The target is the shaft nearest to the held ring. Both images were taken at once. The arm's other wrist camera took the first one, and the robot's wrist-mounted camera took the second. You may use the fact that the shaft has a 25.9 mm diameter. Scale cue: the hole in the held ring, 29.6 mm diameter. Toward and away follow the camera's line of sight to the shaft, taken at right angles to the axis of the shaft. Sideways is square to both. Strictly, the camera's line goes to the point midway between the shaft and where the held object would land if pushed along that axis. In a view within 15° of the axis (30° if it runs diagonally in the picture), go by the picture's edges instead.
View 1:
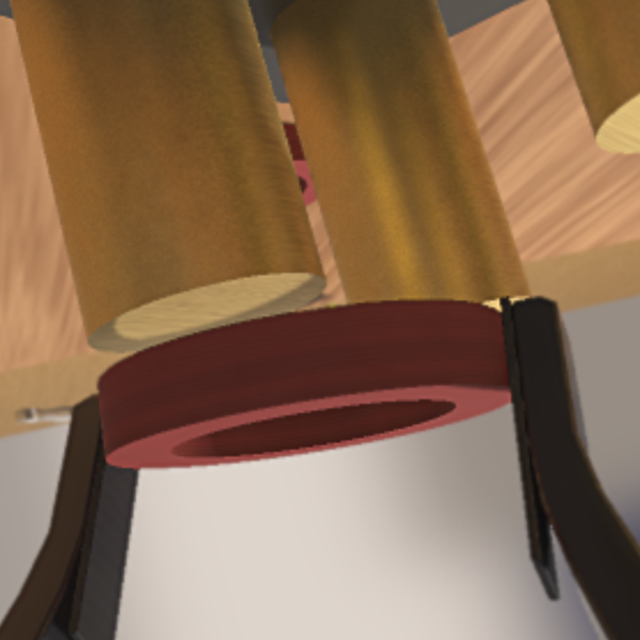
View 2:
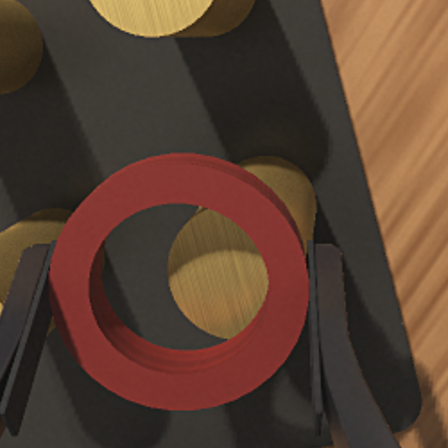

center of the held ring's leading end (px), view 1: [301, 354]
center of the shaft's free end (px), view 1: [208, 315]
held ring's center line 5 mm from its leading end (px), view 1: [308, 401]
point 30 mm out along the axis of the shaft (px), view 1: [281, 600]
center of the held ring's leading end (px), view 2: [185, 271]
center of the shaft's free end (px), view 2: [236, 272]
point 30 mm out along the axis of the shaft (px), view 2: [204, 345]
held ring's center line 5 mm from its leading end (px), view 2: [181, 283]
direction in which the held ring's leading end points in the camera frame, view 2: [0.00, -0.15, 0.99]
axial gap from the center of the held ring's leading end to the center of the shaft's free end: 6.6 mm
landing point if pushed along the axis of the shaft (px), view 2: [193, 259]
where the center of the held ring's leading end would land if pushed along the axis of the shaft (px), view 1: [284, 294]
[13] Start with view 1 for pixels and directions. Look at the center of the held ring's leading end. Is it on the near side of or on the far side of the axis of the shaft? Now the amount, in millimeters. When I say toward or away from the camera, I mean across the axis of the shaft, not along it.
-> near side, 0.2 mm
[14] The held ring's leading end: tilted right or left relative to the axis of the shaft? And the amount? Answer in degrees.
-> right, 5.9 deg
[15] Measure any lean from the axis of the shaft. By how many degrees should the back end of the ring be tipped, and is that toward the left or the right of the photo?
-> 5.9°, toward the right.
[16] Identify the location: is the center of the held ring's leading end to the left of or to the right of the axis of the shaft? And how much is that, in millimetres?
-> right, 8.3 mm
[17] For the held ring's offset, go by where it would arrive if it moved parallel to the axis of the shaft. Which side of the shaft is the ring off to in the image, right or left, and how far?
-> Right, 8.3 mm
